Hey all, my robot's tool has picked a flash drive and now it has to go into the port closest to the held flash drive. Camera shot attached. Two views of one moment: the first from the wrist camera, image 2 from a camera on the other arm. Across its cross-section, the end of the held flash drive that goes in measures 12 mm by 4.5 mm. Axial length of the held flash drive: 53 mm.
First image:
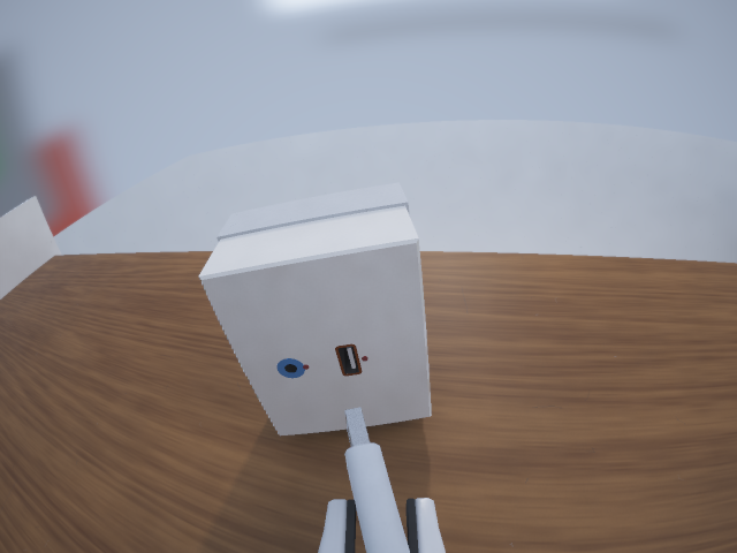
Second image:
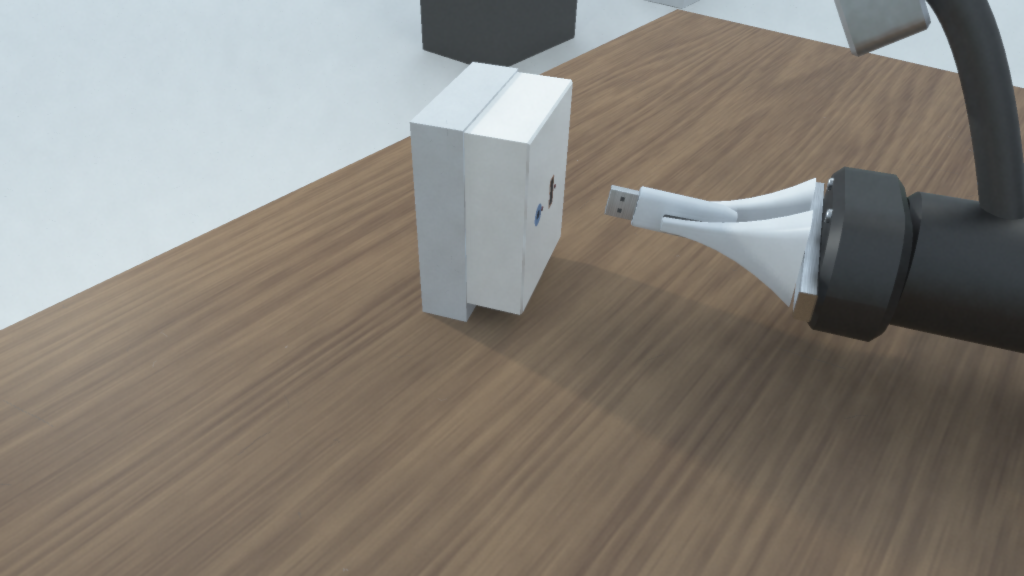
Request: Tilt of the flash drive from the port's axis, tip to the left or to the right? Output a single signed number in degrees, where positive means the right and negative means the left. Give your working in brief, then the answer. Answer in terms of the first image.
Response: Tip at (353, 419)
30 mm back along its center line: (378, 520)
If it were straight, that would be at (359, 518)
The difference has a component of 19.4 px to the right
At about 4.28 px/mm, that's 19.4 / 4.28 = 4.5 mm
Its tail end leans asin(4.5 / 30) = 9° that way, so its tip points to the left
So: -9

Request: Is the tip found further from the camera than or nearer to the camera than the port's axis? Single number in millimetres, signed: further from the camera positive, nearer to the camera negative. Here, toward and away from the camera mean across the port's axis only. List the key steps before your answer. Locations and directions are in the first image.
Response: The first image: tip at (353, 419), port at (348, 360)
The second image: tip at (607, 199), port at (551, 191)
Let g be the gap along the axis, d the offset away from the first image's camera, and s the offset to the right in the first image
s ≈ 0.7 mm
In the first image it looks 16.5 mm out along the axis: 0.71 g + 0.71 d = 16.5
In the second image it looks -1.1 mm across the axis (down is positive): 0.93 d - 0.37 s = -1.1
Solving: g = 24.1 mm, d = -0.9 mm
So: -0.9

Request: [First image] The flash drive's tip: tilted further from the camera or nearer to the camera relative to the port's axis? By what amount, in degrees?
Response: nearer, 6 deg

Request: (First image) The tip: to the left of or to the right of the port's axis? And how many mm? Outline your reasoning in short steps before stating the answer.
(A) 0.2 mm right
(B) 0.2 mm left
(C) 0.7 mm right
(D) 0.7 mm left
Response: Tip at (353, 419), port at (348, 360)
Gap along the axis ≈ 24.4 mm
Pushed straight in, it lands at (350, 358)
Its miss has a component of 2.0 px to the right
Scale that way ≈ 3.07 px/mm
Offset = 2.0 / 3.07 = 0.7 mm
So: C
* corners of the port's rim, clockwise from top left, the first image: (337, 348), (353, 345), (359, 372), (345, 374)
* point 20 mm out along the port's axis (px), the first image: (350, 408)
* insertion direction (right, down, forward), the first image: [-0.07, -0.53, 0.84]
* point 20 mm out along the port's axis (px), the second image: (597, 200)
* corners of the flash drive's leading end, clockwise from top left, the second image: (611, 184), (611, 188), (604, 214), (604, 210)
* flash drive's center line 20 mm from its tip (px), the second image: (654, 210)
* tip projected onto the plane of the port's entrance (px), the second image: (551, 189)
